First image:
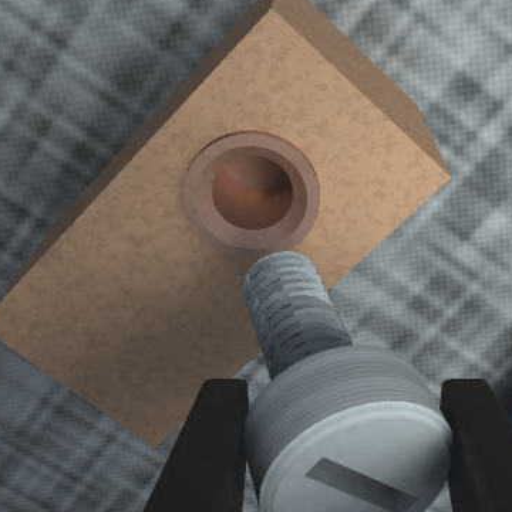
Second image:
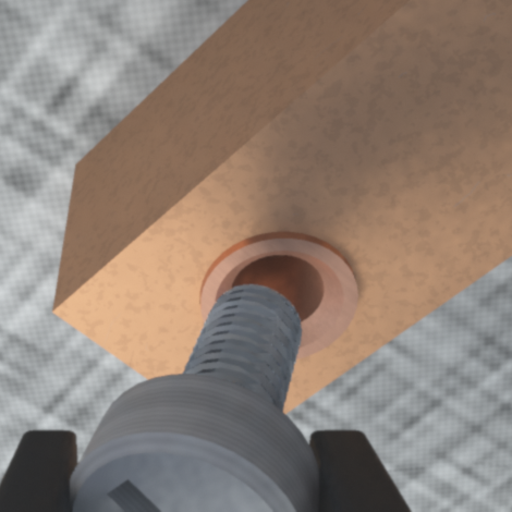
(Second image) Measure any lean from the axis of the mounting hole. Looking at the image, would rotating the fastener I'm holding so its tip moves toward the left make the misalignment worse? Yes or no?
No
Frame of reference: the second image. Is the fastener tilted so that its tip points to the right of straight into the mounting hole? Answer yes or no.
yes
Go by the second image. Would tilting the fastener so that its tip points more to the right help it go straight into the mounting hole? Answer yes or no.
no
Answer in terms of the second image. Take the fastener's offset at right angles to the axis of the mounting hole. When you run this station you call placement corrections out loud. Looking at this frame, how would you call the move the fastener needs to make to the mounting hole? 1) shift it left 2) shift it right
2
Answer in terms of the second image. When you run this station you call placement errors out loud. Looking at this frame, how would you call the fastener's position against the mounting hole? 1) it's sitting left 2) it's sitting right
1
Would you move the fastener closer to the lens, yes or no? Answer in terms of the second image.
No
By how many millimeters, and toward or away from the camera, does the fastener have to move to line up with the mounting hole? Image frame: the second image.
7.1 mm away from the camera.
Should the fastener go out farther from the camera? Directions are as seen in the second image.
Yes
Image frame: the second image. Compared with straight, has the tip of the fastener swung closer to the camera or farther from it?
farther
